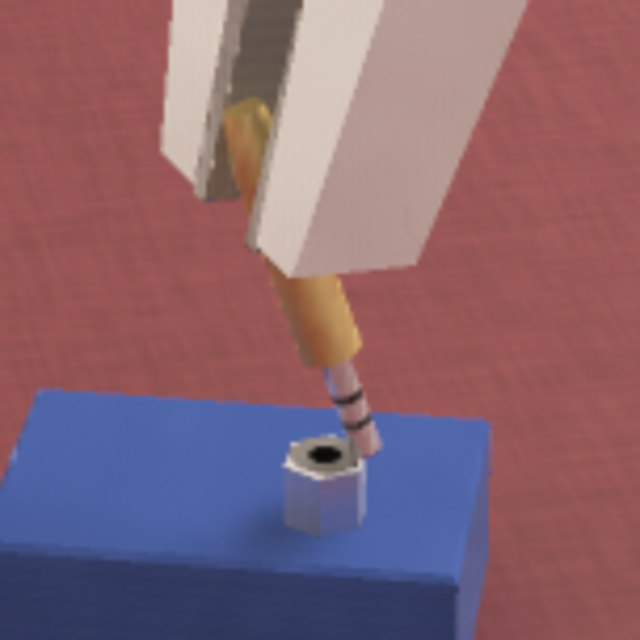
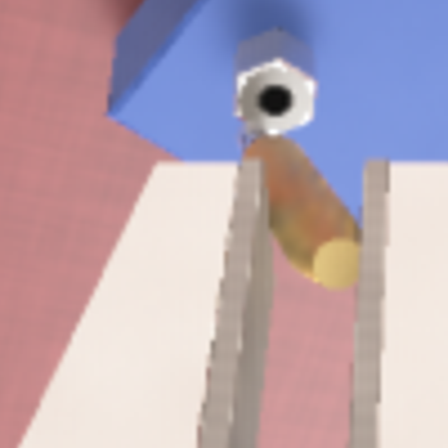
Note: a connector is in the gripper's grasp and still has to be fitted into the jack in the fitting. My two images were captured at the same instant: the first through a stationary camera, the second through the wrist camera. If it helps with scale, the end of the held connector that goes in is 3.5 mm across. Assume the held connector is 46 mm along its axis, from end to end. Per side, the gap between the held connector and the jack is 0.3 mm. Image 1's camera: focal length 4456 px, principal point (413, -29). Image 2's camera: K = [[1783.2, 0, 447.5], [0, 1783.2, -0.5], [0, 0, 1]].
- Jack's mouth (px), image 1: (325, 455)
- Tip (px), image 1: (368, 453)
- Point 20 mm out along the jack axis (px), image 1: (326, 302)
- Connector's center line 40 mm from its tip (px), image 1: (260, 156)
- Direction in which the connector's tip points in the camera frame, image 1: [0.30, 0.87, 0.38]
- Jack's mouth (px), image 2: (275, 100)
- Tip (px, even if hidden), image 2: (250, 135)
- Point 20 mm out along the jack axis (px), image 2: (280, 196)
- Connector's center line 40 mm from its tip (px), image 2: (324, 242)
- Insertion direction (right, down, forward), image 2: [-0.11, -0.44, 0.89]
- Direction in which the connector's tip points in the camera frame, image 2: [-0.27, -0.17, 0.95]
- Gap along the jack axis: 0.5 mm
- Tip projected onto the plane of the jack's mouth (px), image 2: (250, 132)
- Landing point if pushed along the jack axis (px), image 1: (368, 457)
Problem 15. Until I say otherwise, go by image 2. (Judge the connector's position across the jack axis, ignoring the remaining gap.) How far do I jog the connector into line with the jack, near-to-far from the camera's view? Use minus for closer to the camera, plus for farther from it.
-4.1 mm
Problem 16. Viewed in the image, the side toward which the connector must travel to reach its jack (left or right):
Right
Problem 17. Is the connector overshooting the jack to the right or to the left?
left
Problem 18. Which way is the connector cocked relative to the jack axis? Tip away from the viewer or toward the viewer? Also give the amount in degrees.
Away, 15.7°
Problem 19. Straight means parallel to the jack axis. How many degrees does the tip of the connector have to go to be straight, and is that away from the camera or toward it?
15.7°, toward the camera
